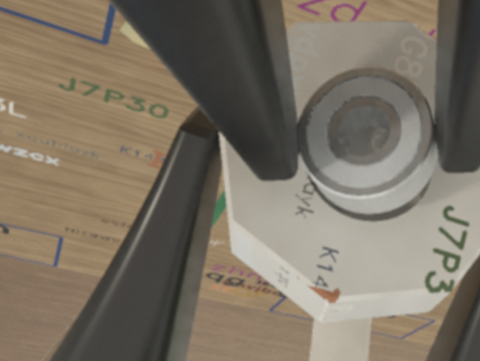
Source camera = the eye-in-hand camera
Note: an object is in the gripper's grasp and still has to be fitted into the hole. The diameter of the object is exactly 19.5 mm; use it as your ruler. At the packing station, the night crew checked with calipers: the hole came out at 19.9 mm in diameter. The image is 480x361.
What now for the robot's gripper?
Tilt the object's tail end 18 deg right and 7 deg to the far side, pivoting on its leading end. Then push it straight in.

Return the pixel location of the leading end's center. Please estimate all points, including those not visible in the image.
[372, 150]

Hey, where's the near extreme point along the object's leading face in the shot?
[352, 211]

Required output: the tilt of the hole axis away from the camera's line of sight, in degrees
24

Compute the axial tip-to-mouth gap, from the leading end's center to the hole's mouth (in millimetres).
3.3

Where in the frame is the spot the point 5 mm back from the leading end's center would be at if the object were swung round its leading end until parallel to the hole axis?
[378, 136]
